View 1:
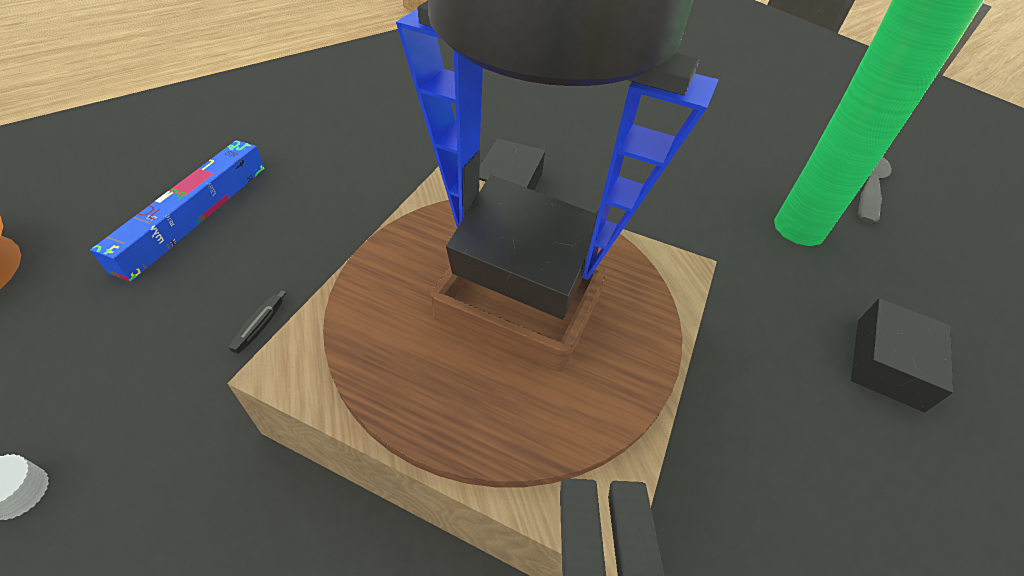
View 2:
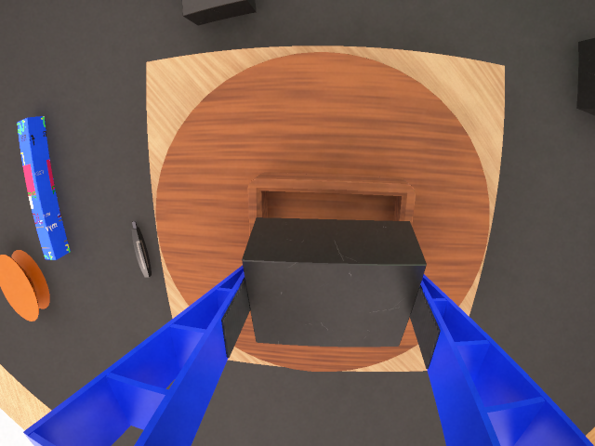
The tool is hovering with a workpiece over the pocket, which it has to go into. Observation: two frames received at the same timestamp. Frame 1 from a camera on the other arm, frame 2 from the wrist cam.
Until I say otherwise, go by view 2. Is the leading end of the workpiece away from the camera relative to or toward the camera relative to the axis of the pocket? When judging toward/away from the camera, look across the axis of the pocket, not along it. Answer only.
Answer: Away

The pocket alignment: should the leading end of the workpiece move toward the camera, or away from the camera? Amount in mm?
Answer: Toward, 0.8 mm

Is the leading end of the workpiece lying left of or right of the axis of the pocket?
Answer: Right

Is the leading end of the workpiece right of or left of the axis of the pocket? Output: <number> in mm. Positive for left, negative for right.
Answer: -1.0

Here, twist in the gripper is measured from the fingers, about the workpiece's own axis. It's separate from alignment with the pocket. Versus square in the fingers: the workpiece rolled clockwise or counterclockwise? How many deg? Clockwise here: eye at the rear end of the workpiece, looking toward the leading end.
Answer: Clockwise, 0.3 deg

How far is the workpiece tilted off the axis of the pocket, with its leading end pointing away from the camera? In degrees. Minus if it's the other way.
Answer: -14.6

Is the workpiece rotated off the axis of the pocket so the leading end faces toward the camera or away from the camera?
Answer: Toward

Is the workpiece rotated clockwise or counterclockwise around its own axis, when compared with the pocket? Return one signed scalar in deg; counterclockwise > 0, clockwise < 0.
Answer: 0.0
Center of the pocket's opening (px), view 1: (521, 281)
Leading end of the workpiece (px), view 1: (525, 260)
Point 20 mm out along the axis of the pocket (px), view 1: (524, 253)
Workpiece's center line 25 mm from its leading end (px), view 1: (526, 231)
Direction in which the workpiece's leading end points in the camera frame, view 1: [0.01, 0.45, 0.89]
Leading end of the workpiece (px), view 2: (331, 264)
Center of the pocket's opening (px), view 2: (329, 246)
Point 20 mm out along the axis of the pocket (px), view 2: (328, 265)
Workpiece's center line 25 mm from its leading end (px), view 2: (331, 310)
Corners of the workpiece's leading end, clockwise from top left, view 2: (256, 217), (409, 220), (390, 301), (265, 298)
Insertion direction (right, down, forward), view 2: [0.13, -0.30, 0.95]
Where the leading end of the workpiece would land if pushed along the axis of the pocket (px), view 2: (331, 248)
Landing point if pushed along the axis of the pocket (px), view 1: (522, 283)
